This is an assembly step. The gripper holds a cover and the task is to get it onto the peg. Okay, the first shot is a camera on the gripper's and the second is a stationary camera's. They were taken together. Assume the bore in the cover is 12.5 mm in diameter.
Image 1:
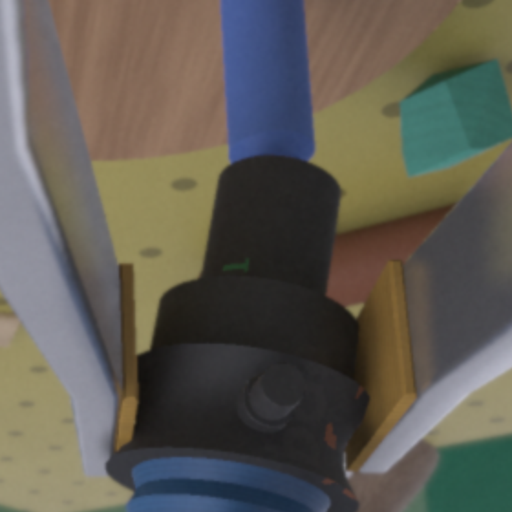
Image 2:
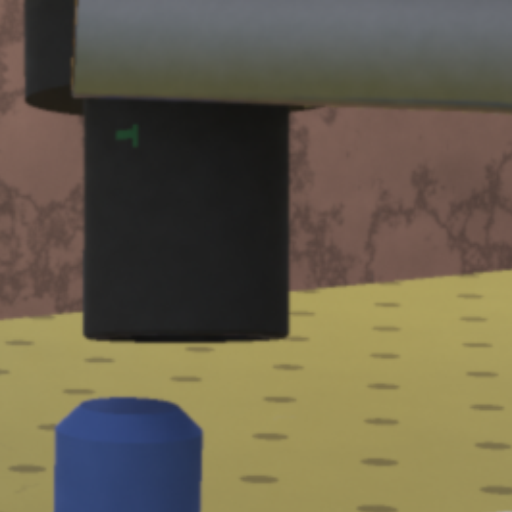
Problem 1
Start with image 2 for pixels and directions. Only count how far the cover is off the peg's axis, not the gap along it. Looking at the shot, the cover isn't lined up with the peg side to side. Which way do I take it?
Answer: Left

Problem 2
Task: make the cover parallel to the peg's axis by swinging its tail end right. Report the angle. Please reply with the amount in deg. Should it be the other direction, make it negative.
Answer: +1.5

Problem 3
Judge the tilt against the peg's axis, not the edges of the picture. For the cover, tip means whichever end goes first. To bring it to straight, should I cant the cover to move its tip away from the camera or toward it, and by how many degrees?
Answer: Tip away from the camera, 11.7°
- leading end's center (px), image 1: [279, 186]
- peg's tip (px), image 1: [272, 166]
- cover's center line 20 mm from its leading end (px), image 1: [257, 321]
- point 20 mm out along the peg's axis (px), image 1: [281, 297]
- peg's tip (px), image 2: [129, 405]
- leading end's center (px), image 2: [185, 338]
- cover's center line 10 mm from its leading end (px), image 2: [185, 217]
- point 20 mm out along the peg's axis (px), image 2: [135, 165]
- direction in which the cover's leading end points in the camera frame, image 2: [0.00, 1.00, -0.02]
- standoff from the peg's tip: 5.7 mm
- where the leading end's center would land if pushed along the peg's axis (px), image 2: [183, 406]
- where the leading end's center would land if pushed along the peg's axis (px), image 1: [276, 149]

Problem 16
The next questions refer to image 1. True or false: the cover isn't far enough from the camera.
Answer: True
